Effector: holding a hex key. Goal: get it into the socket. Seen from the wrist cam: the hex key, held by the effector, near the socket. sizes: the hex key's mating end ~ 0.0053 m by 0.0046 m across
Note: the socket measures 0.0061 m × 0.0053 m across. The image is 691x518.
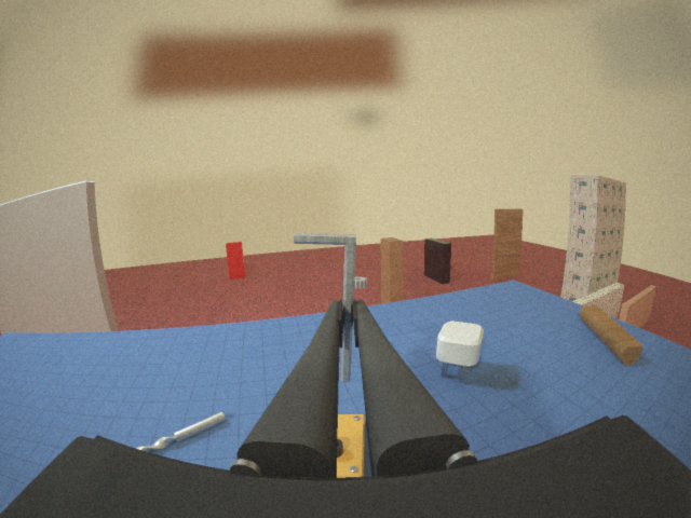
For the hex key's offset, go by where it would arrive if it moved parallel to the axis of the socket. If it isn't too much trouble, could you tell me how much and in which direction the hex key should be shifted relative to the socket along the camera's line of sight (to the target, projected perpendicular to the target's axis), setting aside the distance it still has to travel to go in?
9 mm toward the camera
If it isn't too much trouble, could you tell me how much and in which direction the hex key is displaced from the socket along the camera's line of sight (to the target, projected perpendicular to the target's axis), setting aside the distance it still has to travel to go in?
9 mm away from the camera
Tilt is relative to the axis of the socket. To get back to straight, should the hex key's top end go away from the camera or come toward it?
Toward
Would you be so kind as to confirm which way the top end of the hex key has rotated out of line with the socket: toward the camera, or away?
Away
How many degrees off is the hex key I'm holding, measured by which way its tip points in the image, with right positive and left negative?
-4°
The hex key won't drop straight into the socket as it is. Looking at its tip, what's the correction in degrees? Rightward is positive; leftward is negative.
+4°
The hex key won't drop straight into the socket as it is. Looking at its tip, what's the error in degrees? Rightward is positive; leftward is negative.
-4°
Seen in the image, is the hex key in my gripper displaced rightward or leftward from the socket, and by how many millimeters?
Rightward, 9 mm
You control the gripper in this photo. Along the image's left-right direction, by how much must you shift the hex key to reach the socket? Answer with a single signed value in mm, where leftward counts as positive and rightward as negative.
+9 mm
